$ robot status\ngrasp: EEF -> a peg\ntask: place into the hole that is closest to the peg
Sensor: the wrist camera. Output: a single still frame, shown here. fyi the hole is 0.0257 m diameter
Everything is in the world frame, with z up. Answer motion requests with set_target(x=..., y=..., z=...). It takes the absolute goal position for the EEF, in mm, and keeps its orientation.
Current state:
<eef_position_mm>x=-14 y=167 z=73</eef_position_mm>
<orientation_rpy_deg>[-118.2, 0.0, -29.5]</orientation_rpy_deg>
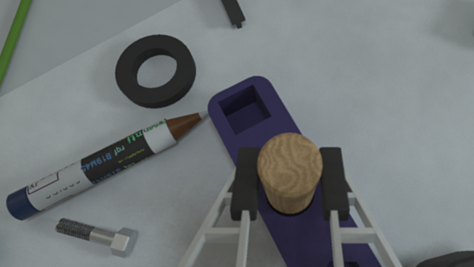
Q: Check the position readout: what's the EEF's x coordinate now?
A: -14 mm

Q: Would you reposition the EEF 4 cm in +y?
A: set_target(x=-14, y=207, z=73)

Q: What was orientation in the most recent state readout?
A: [-118.2, 0.0, -29.5]
